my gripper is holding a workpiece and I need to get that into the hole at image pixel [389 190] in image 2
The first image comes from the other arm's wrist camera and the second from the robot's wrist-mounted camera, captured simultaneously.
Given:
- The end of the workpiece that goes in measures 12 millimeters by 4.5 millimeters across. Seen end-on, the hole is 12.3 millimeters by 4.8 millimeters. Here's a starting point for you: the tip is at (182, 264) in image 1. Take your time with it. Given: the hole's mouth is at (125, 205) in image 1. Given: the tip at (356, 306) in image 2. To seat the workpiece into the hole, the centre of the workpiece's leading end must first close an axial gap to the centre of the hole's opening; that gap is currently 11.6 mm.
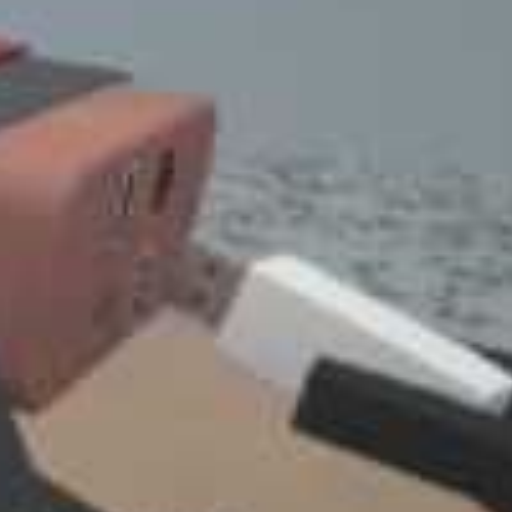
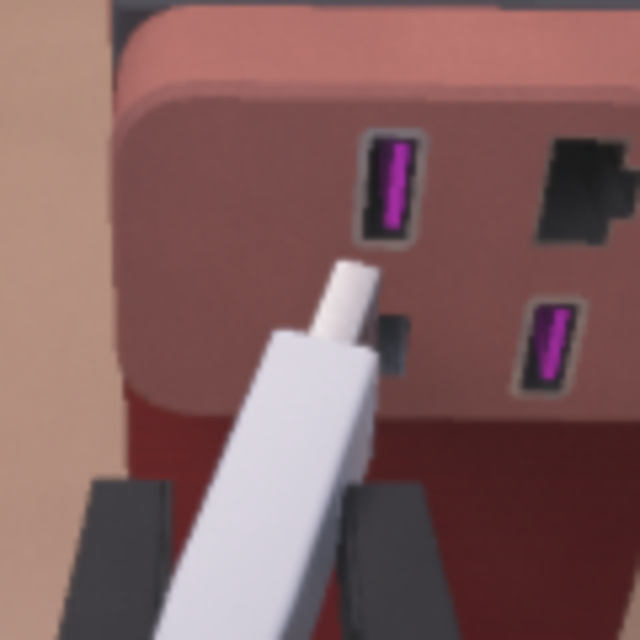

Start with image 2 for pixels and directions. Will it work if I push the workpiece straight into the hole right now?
No. Swing the workpiece's back end 19° right and 7° toward the camera, pivoting on its tip. Shift the workpiece 5 mm right and 6 mm toward the camera. Then guide it straight in.
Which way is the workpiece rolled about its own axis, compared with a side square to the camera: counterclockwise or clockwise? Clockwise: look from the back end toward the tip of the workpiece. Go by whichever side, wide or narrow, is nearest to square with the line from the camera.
Counterclockwise
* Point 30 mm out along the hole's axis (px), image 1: (324, 252)
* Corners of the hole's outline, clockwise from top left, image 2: (370, 136), (419, 137), (407, 241), (361, 240)
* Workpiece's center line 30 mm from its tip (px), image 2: (269, 544)
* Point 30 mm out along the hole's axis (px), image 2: (417, 374)
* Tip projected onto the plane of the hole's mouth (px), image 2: (349, 241)
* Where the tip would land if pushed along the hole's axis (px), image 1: (110, 246)
